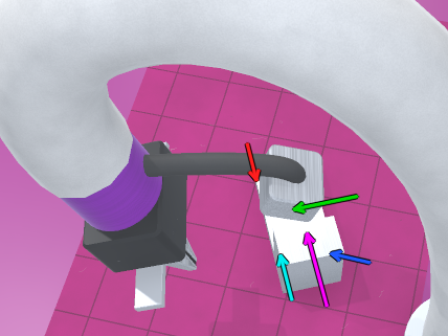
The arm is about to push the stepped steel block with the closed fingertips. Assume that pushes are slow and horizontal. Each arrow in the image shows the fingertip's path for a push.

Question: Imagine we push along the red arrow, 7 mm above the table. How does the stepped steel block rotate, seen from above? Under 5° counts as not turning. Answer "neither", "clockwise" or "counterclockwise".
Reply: neither
